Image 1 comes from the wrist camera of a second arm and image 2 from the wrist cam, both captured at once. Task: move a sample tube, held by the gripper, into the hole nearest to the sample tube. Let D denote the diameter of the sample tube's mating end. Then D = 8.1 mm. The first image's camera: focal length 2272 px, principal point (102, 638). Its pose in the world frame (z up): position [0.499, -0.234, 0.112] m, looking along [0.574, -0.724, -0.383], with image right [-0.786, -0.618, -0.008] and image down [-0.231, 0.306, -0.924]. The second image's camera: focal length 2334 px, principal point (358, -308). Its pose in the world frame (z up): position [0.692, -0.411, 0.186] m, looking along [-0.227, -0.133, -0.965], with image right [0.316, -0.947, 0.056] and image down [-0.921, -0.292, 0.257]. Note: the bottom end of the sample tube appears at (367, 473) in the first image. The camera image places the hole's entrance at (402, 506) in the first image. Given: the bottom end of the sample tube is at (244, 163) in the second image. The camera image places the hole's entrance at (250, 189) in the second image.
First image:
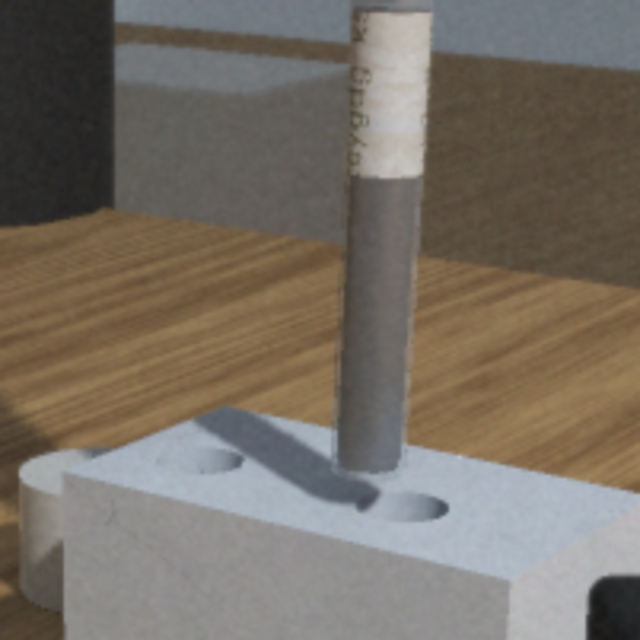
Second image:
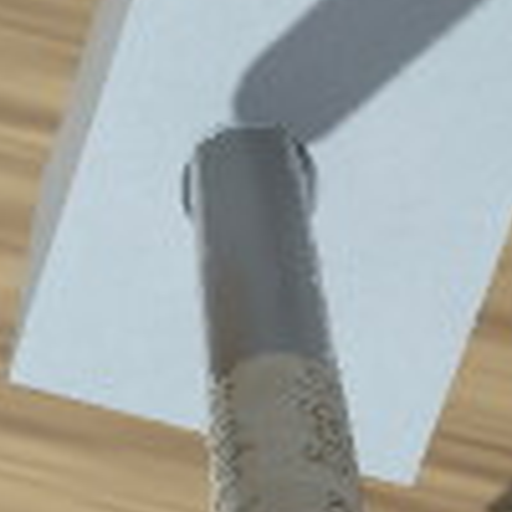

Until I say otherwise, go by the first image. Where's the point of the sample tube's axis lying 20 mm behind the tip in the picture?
(377, 289)
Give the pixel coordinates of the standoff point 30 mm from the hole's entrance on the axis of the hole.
(414, 232)
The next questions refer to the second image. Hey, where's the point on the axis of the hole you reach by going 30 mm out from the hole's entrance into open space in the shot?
(256, 417)
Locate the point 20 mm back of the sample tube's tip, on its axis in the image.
(262, 306)
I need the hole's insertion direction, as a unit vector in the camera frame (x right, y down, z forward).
[-0.06, -0.26, 0.96]
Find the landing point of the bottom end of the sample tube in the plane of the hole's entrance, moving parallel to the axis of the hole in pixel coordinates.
(243, 141)
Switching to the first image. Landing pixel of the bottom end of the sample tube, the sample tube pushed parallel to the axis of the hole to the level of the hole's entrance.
(366, 504)
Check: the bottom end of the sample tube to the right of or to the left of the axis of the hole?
Left
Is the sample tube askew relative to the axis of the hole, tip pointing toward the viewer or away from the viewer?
Toward
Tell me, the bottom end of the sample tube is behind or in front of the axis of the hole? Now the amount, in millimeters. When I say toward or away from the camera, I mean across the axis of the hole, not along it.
0.4 mm behind
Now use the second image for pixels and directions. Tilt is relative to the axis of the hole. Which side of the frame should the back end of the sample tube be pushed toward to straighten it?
Left
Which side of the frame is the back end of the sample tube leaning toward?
Right
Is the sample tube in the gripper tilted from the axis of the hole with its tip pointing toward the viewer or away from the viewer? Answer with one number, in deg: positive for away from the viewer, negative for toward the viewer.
0
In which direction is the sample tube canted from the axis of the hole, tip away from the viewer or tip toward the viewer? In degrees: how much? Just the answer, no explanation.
0°
